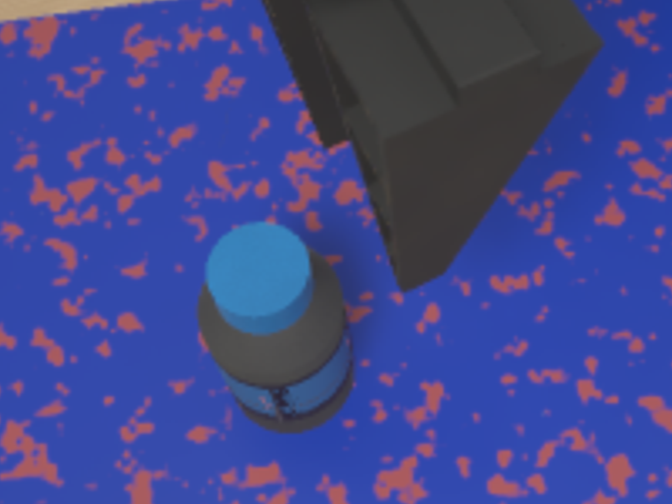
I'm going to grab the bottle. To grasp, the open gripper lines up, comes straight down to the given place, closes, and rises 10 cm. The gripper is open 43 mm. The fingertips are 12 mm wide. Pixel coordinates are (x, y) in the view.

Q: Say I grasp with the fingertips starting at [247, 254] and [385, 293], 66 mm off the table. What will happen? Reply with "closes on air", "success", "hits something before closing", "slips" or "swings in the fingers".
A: hits something before closing
